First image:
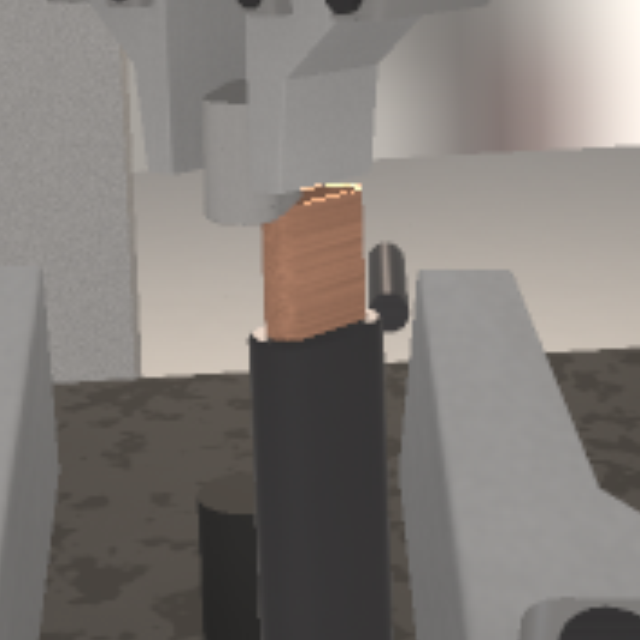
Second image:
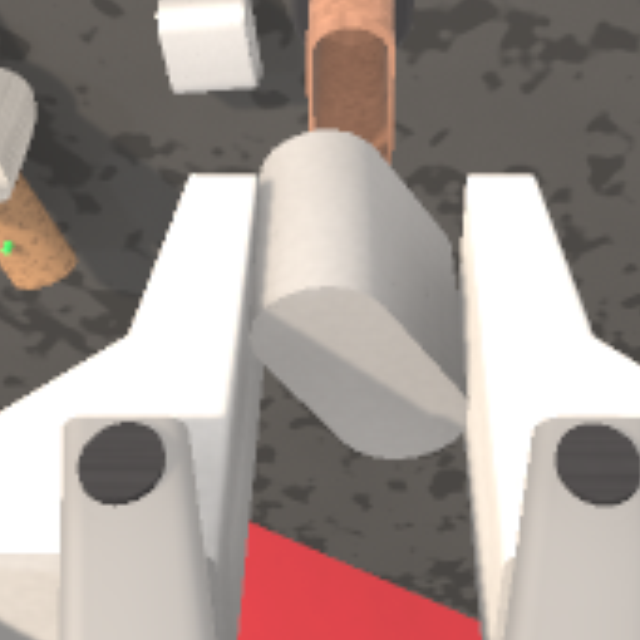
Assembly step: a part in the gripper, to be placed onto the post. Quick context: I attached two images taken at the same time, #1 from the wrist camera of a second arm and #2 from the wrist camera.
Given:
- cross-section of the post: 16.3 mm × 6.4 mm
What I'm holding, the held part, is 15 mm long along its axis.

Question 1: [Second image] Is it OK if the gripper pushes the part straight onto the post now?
Not yet. Twist the part 32 degrees clockwise, as seen from its rear end. Move the part 0.7 mm to the left and 11.0 mm nearer to the camera. Then guide it straight on.
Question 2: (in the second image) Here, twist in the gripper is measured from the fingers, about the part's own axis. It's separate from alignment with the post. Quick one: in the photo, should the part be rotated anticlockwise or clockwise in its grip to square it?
It should be rotated clockwise in its grip.
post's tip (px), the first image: [311, 194]
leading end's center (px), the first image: [254, 207]
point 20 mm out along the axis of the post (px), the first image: [306, 47]
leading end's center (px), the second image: [358, 214]
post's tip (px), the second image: [350, 105]
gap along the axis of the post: 0.3 mm
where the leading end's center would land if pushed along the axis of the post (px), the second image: [358, 211]
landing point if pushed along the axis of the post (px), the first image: [255, 209]
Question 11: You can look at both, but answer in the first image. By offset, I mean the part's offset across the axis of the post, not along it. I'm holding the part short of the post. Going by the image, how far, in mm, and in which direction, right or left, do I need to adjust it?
7.6 mm, right
